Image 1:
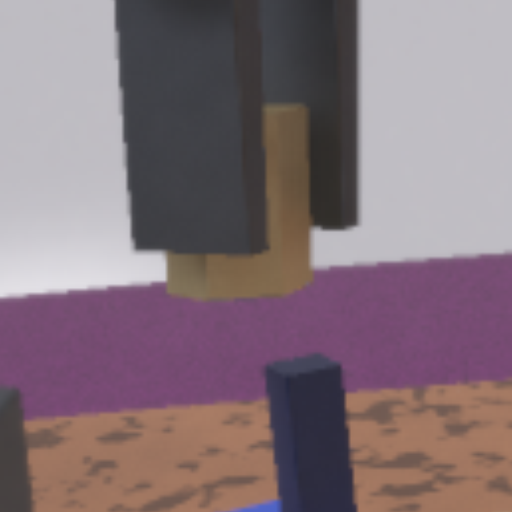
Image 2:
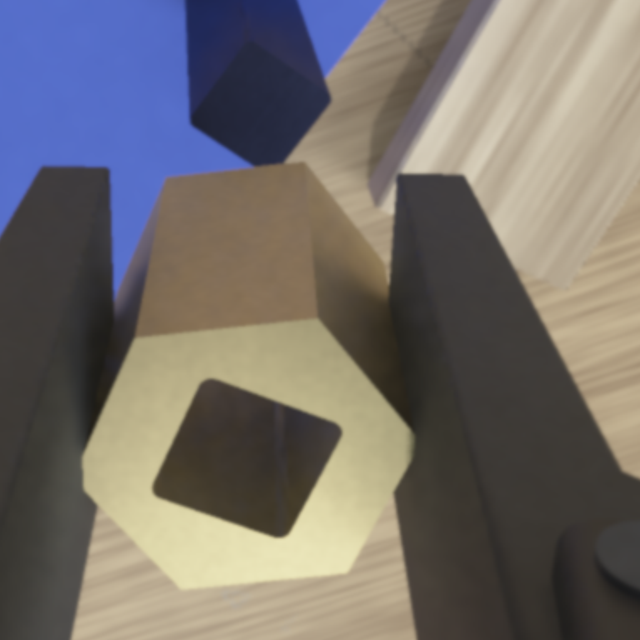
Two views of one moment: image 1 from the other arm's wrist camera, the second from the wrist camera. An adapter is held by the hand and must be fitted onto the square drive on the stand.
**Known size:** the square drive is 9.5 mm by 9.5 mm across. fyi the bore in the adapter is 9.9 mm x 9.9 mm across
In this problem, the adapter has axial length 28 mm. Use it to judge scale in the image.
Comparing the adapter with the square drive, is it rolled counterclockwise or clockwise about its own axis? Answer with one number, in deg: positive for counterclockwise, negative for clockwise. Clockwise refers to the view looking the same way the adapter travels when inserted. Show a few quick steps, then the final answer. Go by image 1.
Across its leading end, its midline runs from x=187, y=298 to x=291, y=280
Matched to the square drive, that would run from x=181, y=296 to x=298, y=282
So it's rolled about 13° counterclockwise
Answer: 13

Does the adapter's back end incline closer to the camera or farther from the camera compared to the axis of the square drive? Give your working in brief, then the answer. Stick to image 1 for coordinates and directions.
If it were straight, the adapter would be seen about 78° from end-on
It's seen about 81° from end-on
Its back end leans 81 - 78 = 3° farther from the camera, so its leading end points closer to the camera
Answer: Farther

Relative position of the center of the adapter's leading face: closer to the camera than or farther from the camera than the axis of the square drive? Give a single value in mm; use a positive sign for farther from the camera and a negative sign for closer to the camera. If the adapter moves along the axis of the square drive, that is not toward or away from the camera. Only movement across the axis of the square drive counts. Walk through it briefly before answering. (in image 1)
Image 1: leading end at x=240, y=289, square drive at x=302, y=364
Image 2: leading end at x=250, y=275, square drive at x=260, y=110
Let g be the gap along the axis, d the offset away from image 1's camera, and s the offset to the right in image 1
s ≈ -8.3 mm
In image 1 it looks 12.6 mm out along the axis: 0.97 g + 0.25 d = 12.6
In image 2 it looks -3.5 mm across the axis (right is positive): -0.93 d - 0.38 s = -3.5
Solving: g = 11.1 mm, d = 7.2 mm
Answer: 7.2

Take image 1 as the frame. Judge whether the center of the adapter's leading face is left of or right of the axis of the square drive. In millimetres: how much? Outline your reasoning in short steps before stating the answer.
Leading end at x=240, y=289, square drive at x=302, y=364
Gap along the axis ≈ 11.2 mm
Pushed straight on, it lands at x=248, y=359
Its miss has a component of 53.3 px left
Scale that way ≈ 6.45 px/mm
Offset = 53.3 / 6.45 = 8.3 mm
Answer: Left, 8.3 mm
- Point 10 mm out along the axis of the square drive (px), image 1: x=295, y=300
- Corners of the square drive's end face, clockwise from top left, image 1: x=262, y=364, x=317, y=353, x=343, y=364, x=286, y=376
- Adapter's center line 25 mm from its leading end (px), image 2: x=246, y=437
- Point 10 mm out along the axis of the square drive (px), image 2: x=268, y=151
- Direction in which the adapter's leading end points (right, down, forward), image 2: [-0.02, -0.42, 0.91]
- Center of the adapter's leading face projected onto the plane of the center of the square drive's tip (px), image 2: x=243, y=220
